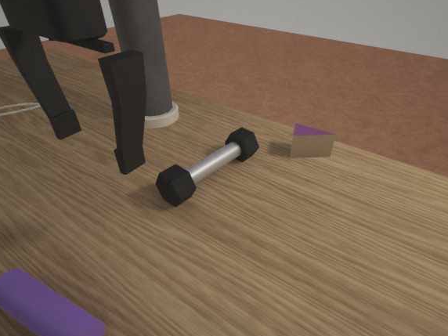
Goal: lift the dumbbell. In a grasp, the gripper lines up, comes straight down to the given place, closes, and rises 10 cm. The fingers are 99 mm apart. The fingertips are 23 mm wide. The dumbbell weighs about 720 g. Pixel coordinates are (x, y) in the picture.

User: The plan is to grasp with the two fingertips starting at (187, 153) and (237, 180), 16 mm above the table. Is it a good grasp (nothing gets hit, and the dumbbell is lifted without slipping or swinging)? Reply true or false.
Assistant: true
